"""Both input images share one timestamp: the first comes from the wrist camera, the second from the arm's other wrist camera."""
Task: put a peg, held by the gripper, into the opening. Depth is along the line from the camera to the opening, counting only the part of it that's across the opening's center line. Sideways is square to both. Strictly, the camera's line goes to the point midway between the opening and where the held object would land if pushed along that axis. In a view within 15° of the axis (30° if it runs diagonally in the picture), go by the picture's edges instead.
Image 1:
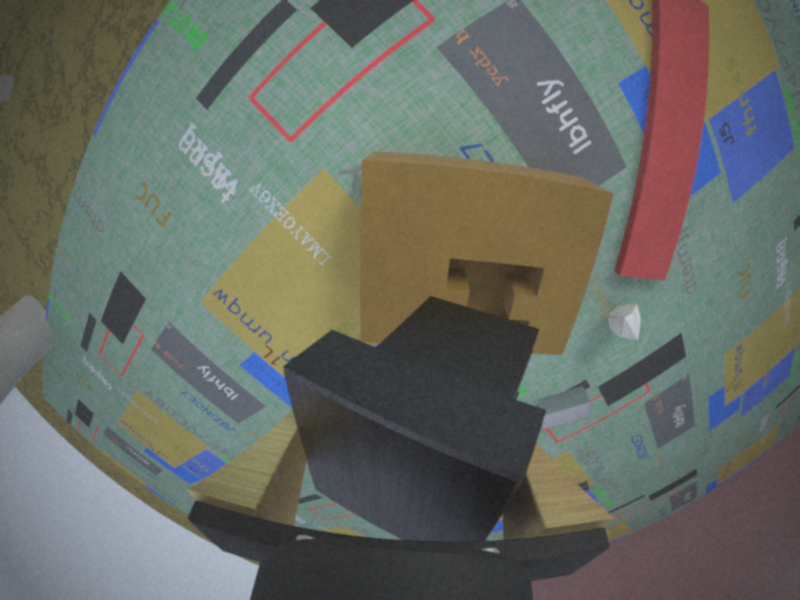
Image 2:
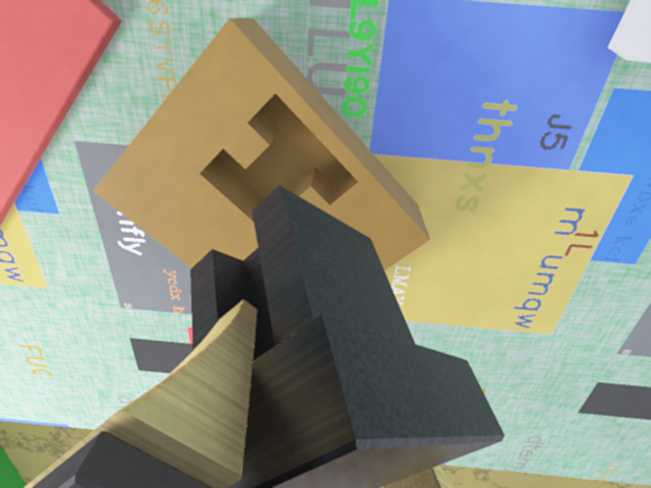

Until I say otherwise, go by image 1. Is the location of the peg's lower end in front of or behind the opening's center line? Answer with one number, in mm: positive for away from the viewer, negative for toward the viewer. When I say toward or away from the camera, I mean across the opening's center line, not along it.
-5.0
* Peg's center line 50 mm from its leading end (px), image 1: (415, 447)
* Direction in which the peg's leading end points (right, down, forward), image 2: [-0.24, -0.75, 0.61]
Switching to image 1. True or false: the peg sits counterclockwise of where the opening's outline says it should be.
True.
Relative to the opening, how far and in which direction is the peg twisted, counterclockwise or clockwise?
It's twisted 2° counterclockwise.
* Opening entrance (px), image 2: (278, 177)
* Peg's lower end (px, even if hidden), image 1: (475, 355)
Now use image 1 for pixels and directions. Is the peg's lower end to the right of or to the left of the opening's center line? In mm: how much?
Left, 11.2 mm
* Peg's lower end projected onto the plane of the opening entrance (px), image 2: (298, 199)
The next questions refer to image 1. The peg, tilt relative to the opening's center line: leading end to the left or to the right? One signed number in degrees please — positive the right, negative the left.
24
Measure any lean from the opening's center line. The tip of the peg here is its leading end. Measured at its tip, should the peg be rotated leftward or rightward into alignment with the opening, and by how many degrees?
Leftward, 24°
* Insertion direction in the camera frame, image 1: [0.06, -0.51, 0.86]
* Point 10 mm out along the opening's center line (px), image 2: (273, 187)
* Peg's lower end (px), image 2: (283, 250)
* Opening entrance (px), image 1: (490, 305)
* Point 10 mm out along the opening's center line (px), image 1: (493, 316)
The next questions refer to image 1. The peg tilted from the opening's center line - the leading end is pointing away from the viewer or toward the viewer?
Away
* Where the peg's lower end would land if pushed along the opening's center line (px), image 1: (466, 302)
